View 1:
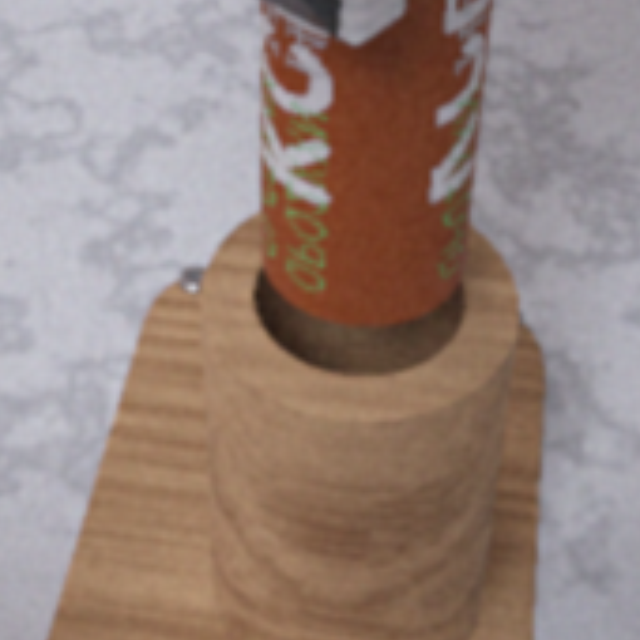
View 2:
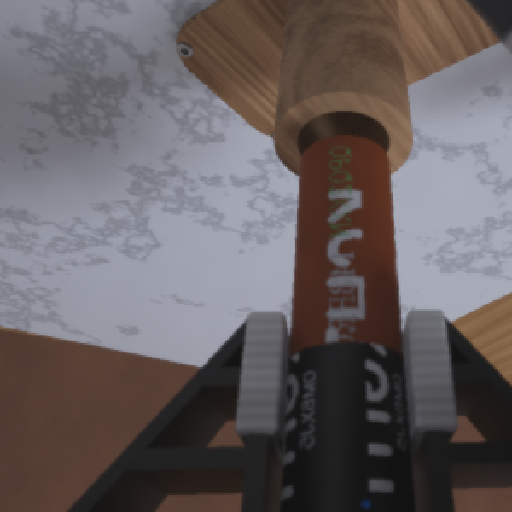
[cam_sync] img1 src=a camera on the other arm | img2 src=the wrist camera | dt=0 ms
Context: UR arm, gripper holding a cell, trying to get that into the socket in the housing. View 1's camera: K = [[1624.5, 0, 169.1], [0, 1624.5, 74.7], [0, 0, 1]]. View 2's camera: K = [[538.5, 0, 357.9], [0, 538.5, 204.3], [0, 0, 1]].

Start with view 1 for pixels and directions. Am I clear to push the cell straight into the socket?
Yes. It's lined up and straight, so slide it straight in.
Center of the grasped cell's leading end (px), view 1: [362, 253]
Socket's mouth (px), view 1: [358, 295]
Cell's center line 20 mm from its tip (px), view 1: [371, 81]
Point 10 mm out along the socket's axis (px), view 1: [362, 217]
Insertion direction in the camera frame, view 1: [0.04, 0.78, 0.63]
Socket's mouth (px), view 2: [343, 144]
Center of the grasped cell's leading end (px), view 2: [345, 164]
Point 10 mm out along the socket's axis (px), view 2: [343, 181]
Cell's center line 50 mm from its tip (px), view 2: [347, 419]
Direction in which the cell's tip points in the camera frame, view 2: [-0.02, -0.80, 0.60]
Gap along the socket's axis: 6.0 mm
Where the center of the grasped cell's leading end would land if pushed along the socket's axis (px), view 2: [344, 143]
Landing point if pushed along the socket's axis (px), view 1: [360, 299]
